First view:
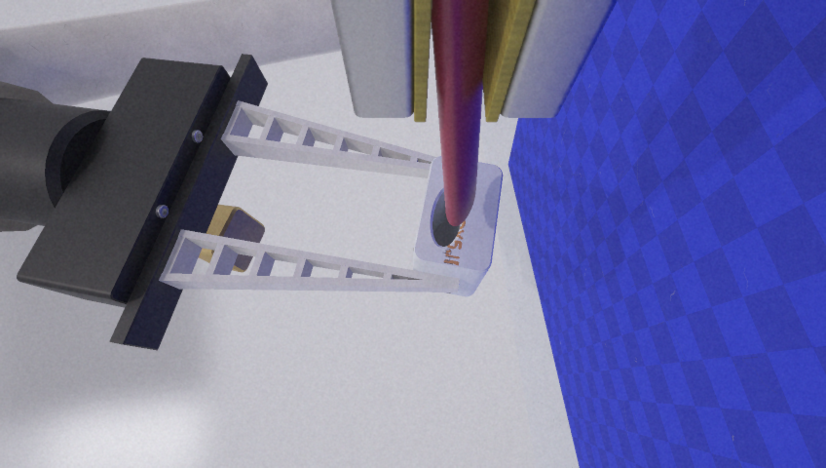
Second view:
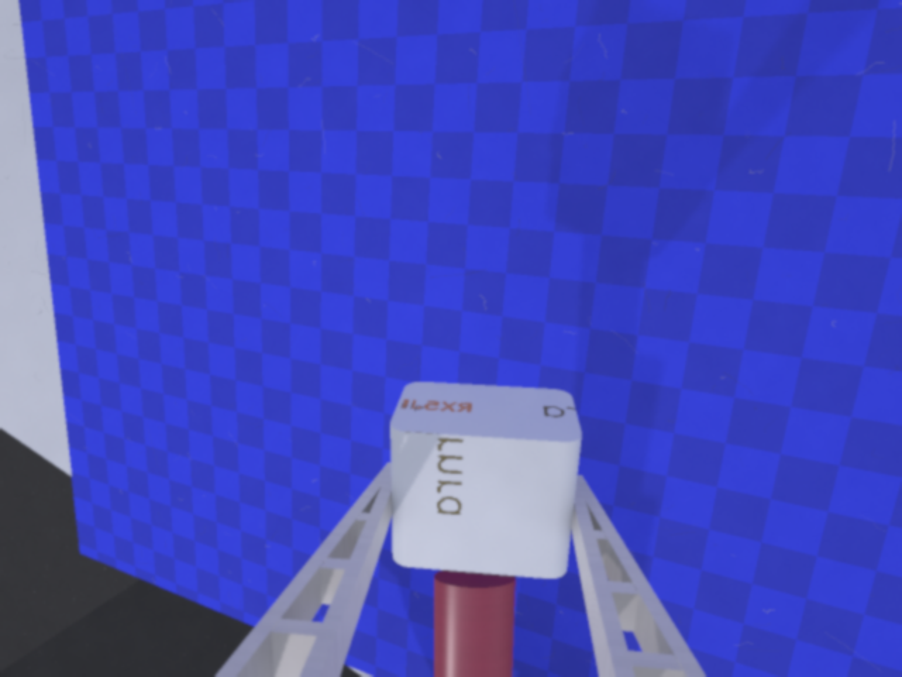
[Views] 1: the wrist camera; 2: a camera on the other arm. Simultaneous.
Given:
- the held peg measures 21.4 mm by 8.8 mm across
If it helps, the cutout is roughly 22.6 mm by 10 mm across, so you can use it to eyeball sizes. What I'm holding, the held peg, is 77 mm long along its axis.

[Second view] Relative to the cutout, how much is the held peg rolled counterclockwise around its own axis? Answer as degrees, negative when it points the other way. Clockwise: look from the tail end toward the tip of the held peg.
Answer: -4
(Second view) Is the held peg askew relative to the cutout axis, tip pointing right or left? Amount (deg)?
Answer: 1 degree left
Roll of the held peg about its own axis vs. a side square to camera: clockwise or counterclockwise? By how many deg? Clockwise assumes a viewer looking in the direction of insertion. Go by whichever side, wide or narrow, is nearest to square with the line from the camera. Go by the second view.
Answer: 1 degree clockwise
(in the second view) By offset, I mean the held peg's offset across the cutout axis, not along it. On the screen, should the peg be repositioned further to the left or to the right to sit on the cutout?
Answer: It should be repositioned further to the left.
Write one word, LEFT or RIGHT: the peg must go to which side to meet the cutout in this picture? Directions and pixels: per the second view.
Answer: LEFT
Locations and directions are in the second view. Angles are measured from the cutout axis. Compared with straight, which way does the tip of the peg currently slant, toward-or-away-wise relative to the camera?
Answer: Away from the camera
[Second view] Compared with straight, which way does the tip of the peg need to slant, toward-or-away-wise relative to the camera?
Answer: Toward the camera
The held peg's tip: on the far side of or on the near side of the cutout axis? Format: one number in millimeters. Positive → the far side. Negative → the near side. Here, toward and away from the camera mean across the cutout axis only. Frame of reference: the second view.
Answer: 3
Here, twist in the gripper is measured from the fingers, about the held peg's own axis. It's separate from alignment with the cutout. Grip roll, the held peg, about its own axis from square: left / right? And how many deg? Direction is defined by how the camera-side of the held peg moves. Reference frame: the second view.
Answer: 15 degrees right
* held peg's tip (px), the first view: (461, 196)
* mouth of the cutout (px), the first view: (448, 215)
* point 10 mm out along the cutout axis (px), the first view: (450, 202)
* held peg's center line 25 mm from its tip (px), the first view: (461, 149)
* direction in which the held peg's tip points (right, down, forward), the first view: [0.11, 0.41, 0.91]
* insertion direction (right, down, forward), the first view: [0.00, 0.37, 0.93]
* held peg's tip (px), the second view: (474, 577)
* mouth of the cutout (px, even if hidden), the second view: (469, 545)
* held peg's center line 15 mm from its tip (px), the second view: (473, 626)
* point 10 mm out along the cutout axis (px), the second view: (467, 577)
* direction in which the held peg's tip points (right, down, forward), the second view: [0.00, -0.98, -0.22]
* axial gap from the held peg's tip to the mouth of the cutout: 12 mm
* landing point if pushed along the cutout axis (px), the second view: (476, 538)
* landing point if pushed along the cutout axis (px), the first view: (457, 212)
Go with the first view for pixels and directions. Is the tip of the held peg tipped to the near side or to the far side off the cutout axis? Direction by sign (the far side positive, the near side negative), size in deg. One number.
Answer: -1
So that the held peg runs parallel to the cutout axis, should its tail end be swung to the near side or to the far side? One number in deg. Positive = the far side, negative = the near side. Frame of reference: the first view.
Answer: -1
